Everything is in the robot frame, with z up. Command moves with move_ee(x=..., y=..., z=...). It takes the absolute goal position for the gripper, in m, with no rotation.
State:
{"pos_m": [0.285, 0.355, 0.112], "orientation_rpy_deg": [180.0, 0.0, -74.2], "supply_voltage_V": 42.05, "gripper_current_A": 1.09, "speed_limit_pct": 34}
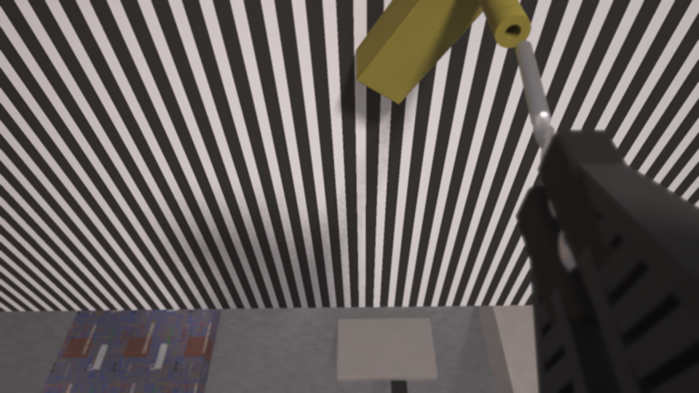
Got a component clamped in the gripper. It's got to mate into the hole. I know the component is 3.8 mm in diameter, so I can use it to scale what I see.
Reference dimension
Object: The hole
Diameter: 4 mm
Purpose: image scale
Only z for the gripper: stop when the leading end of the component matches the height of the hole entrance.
move_ee(x=0.285, y=0.355, z=0.106)
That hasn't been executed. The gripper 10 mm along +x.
move_ee(x=0.295, y=0.355, z=0.112)
